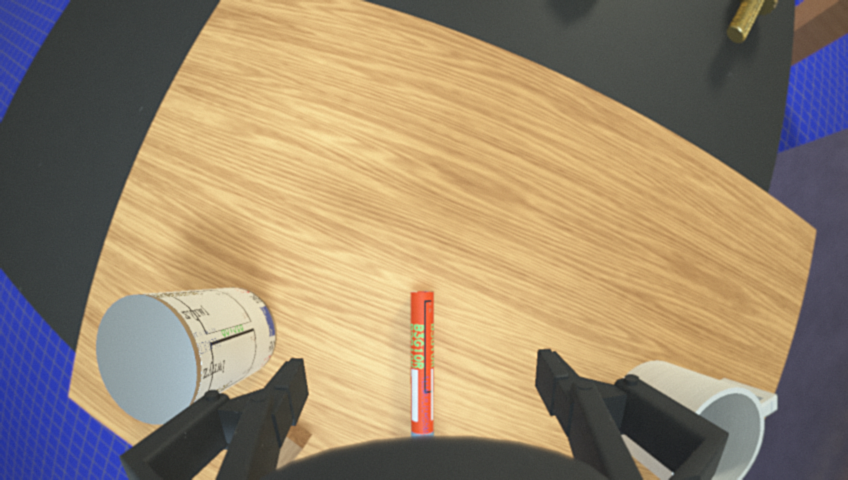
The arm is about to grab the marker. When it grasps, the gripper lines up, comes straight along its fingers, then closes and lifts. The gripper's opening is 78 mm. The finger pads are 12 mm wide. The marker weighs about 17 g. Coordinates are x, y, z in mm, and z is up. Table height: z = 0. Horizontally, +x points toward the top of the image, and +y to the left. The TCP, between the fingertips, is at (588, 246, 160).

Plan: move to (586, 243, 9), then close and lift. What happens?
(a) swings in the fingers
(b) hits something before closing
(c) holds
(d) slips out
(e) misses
c
